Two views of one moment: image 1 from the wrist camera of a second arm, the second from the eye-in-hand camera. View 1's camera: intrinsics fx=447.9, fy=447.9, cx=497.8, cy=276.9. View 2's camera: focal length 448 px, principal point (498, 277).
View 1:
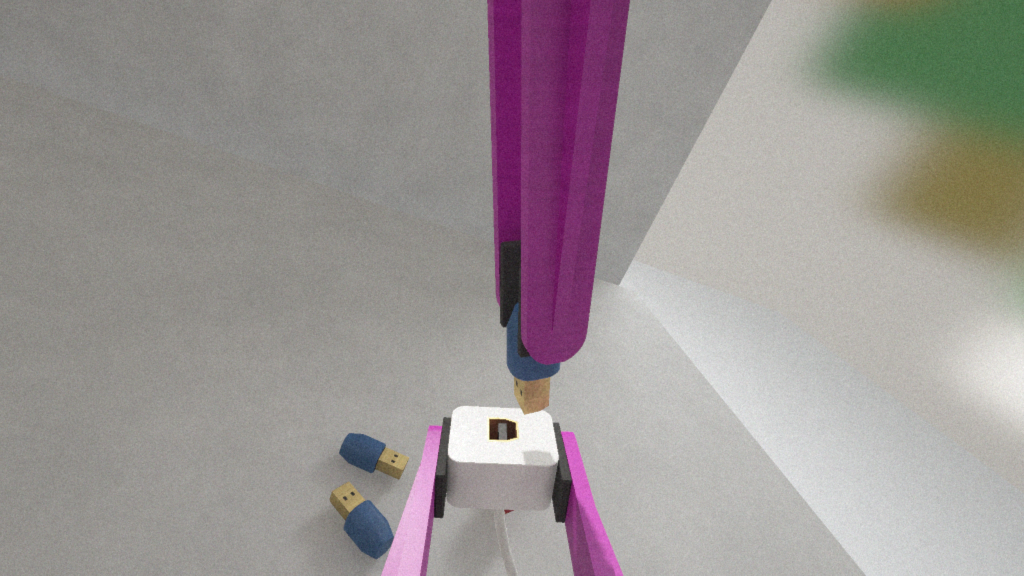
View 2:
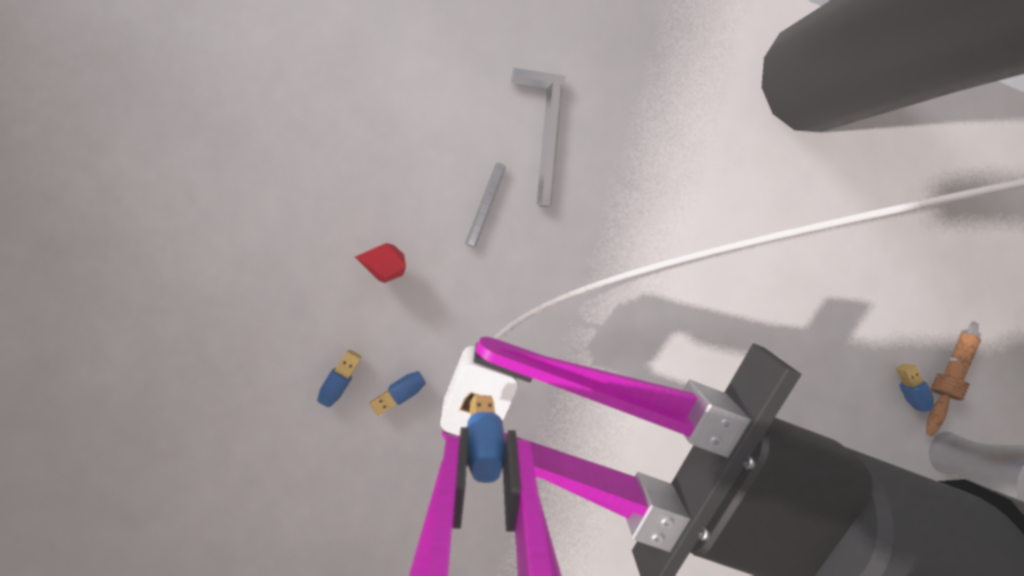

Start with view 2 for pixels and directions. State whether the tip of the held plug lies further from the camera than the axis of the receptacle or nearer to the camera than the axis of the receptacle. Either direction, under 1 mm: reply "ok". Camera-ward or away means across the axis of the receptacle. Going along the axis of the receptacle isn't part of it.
nearer
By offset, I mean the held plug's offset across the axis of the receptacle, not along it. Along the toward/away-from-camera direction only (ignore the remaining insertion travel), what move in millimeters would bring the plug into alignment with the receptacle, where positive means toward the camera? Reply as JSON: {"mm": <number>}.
{"mm": -6.4}
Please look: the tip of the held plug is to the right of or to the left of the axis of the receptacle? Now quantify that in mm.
right, 2.6 mm
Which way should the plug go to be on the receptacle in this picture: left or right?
left
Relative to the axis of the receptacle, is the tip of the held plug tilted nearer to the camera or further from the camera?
nearer
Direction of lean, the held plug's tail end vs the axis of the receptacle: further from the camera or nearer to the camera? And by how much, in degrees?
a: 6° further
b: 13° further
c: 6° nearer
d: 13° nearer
a
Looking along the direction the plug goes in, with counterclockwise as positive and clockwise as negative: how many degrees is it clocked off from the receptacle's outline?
16°
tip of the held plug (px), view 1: (531, 402)
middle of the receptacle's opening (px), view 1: (502, 429)
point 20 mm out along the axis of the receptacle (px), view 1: (509, 368)
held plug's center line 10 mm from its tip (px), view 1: (532, 372)
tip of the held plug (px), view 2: (482, 403)
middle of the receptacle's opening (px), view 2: (475, 404)
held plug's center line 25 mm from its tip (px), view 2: (486, 458)
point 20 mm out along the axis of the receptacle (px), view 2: (474, 438)
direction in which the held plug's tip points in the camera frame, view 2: [-0.07, -0.37, 0.93]
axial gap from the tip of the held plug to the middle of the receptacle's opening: 9.9 mm
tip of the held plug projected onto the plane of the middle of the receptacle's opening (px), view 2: (482, 388)
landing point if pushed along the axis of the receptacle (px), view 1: (528, 430)
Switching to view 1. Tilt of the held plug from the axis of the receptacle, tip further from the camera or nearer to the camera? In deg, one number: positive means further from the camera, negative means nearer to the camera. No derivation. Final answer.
+4
